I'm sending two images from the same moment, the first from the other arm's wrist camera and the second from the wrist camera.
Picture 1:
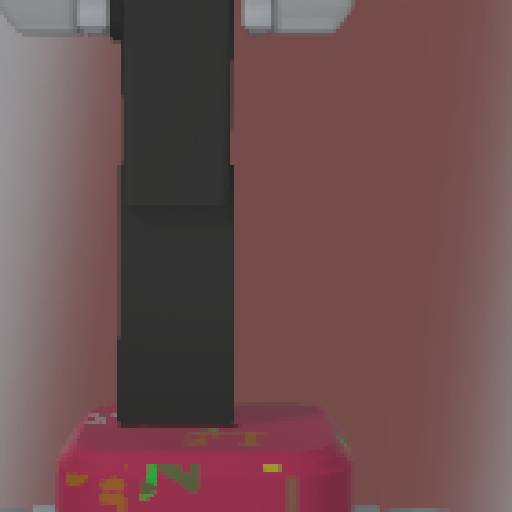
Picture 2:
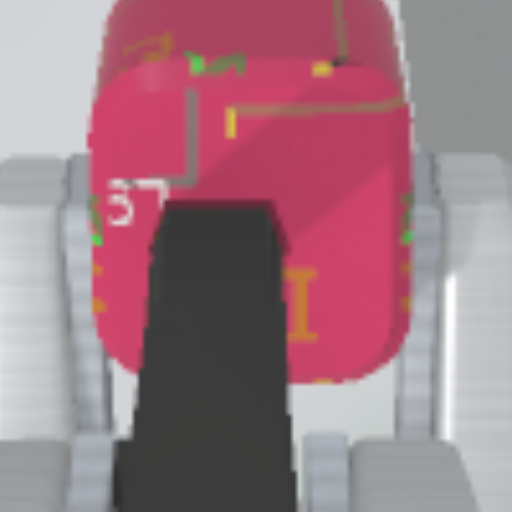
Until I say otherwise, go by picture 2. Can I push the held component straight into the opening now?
Yes. It's lined up and straight, so slide it straight in.
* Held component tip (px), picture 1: [176, 421]
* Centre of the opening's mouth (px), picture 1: [178, 423]
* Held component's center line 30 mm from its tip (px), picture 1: [178, 22]
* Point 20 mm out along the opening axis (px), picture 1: [178, 156]
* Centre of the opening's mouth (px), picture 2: [219, 227]
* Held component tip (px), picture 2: [216, 228]
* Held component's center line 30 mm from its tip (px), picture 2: [212, 474]
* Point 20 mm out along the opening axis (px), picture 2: [215, 379]
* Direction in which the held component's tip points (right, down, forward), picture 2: [0.02, -0.24, 0.97]
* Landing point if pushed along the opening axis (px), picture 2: [216, 226]
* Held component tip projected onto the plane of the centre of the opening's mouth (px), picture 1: [176, 423]
